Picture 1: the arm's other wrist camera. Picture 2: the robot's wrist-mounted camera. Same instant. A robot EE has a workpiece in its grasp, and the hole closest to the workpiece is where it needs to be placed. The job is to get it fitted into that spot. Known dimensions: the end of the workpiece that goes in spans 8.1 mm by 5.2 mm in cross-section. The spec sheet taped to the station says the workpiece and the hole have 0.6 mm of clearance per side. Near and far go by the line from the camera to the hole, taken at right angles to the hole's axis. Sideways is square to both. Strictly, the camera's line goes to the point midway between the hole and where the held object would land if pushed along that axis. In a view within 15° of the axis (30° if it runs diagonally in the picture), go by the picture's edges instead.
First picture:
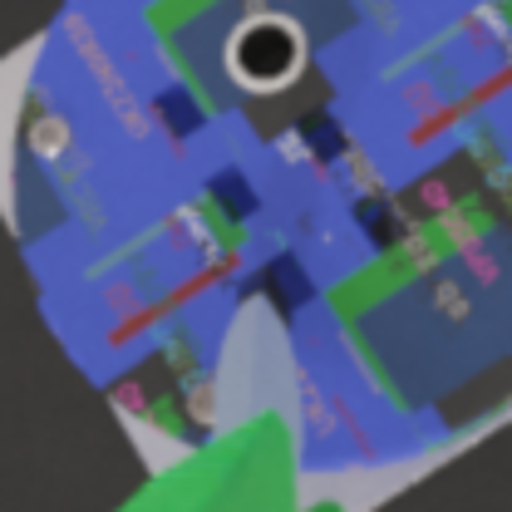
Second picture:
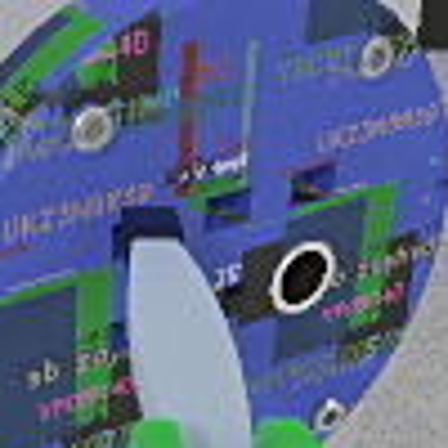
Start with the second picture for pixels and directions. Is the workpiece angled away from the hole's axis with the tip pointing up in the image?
yes
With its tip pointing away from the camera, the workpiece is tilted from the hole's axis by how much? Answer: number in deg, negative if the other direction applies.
26
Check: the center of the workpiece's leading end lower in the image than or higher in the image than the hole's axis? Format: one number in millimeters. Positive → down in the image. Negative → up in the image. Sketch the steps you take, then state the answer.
Tip at (147, 221), hole at (137, 236)
Gap along the axis ≈ 2.4 mm
Pushed straight in, it lands at (138, 215)
Its miss has a component of 17.7 px up in the image
Scale that way ≈ 6.62 px/mm
Offset = 17.7 / 6.62 = 2.7 mm
So: -2.7
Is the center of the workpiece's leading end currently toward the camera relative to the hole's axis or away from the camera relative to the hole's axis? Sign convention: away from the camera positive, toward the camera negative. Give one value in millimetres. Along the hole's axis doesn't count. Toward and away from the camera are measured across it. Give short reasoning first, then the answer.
The second picture: tip at (147, 221), hole at (137, 236)
The first picture: tip at (266, 291), hole at (288, 281)
Let g be the gap along the axis, d the offset away from the second picture's camera, and s the offset downward in the second picture
s ≈ -2.7 mm
In the second picture it looks -0.1 mm out along the axis: 0.69 g + 0.73 d + 0.01 s = -0.1
In the first picture it looks 3.5 mm across the axis (down is positive): -0.85 d - 0.52 s = 3.5
Solving: g = 2.5 mm, d = -2.5 mm
So: -2.5
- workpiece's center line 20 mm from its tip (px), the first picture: (263, 334)
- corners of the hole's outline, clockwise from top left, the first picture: (256, 268), (289, 246), (320, 294), (286, 316)
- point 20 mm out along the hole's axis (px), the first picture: (260, 257)
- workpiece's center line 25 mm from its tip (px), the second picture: (165, 289)
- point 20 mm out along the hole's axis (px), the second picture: (216, 292)
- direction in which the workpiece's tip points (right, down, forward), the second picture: [0.00, -0.45, 0.89]
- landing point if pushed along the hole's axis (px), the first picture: (269, 293)
